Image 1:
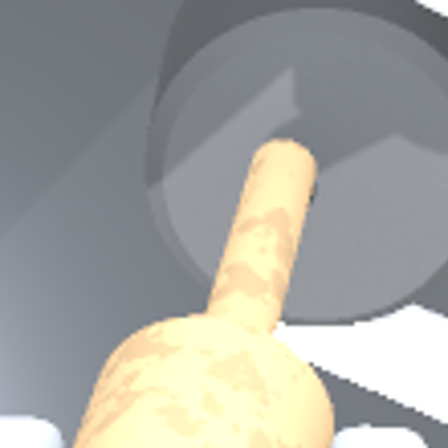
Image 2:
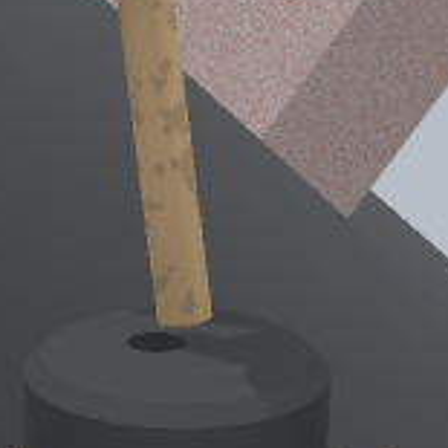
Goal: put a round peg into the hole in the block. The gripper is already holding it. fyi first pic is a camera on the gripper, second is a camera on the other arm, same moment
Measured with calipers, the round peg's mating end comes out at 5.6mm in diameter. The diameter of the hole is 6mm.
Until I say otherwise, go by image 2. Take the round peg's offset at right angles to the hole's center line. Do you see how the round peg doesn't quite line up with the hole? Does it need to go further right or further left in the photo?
It needs to go further left.
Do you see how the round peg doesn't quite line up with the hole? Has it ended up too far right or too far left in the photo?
It's ended up too far right.
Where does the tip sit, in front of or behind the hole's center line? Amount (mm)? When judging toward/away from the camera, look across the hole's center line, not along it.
0.9 mm behind
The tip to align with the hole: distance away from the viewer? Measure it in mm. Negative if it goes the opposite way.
-0.9
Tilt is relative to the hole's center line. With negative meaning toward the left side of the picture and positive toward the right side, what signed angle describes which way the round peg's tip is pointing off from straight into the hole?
+7.7°
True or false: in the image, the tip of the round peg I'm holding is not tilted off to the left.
True
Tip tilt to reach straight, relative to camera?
4.2° away from the camera.
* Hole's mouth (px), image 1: (281, 189)
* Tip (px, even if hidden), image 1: (284, 165)
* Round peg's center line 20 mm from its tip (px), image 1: (249, 289)
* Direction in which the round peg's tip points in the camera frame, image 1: [0.19, -0.40, 0.90]
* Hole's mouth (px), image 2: (156, 342)
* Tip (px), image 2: (185, 322)
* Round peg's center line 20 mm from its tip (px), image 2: (161, 129)
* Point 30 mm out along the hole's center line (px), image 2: (159, 50)
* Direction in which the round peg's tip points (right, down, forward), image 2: [0.12, 0.98, 0.15]
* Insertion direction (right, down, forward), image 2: [-0.01, 0.97, 0.22]
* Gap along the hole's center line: 1.8 mm
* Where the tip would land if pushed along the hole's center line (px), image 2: (185, 339)
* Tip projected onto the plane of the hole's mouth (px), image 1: (285, 157)
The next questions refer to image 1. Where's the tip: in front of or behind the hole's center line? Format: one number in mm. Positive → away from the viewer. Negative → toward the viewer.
-3.1
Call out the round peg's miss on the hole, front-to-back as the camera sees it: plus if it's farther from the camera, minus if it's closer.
-3.1 mm
